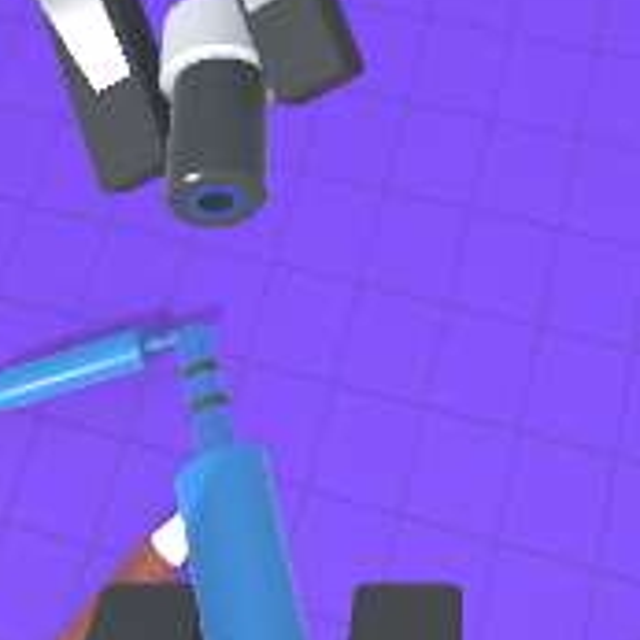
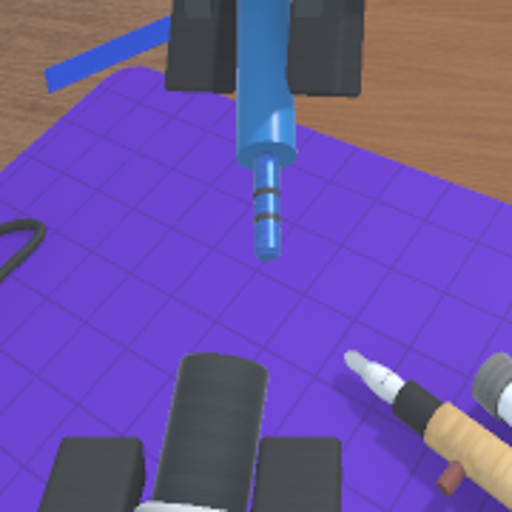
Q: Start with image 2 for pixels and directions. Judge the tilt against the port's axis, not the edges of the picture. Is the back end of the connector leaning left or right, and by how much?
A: Left, 10.3°
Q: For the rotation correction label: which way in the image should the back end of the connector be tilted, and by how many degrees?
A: Right, 10.3°
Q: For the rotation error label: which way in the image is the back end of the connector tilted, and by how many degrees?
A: Left, 10.3°
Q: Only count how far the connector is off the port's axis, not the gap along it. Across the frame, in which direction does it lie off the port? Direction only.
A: right
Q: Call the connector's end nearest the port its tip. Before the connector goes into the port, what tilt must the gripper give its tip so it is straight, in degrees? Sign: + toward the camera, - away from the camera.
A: -8.0°
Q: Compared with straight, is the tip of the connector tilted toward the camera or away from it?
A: The tip is tilted 8.0° toward the camera.
